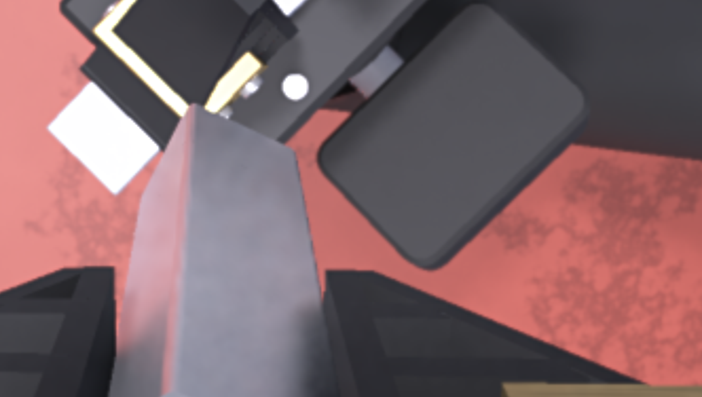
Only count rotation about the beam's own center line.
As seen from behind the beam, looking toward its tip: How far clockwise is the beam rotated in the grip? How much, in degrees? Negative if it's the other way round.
25
